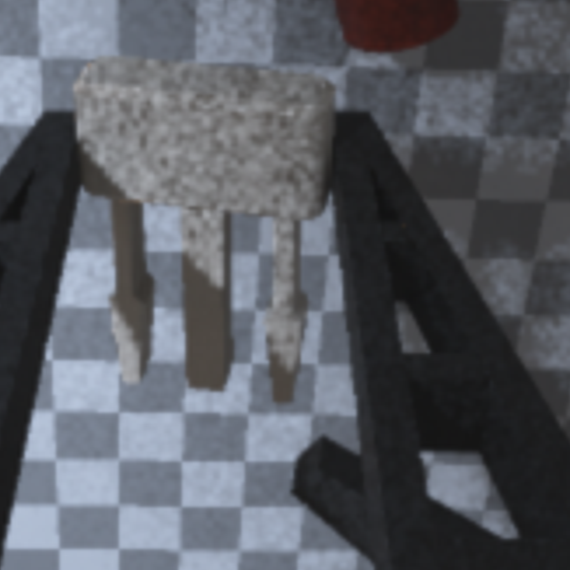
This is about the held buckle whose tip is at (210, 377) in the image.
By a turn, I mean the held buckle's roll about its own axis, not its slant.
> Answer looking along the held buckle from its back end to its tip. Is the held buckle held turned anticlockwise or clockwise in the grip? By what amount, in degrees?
11° clockwise
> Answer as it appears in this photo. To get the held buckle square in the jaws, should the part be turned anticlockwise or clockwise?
anticlockwise
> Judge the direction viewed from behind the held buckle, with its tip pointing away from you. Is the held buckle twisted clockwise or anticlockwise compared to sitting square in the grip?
clockwise
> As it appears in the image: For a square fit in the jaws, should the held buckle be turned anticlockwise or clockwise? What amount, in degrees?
11° anticlockwise
